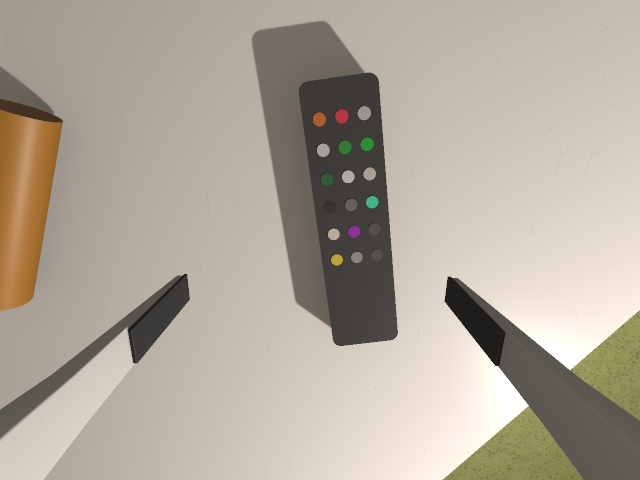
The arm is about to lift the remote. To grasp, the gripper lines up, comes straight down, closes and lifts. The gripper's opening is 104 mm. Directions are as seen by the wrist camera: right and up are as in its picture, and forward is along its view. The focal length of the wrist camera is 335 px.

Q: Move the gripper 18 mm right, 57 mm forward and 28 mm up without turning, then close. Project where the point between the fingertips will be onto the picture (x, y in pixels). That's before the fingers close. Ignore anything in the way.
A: (349, 224)

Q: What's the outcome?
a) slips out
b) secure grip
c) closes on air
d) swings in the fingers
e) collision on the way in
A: c

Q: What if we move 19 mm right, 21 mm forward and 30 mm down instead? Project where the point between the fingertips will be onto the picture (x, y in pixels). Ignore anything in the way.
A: (358, 344)

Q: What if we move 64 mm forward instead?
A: (318, 272)

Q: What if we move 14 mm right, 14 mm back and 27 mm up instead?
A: (356, 218)

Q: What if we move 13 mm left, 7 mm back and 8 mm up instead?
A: (282, 269)
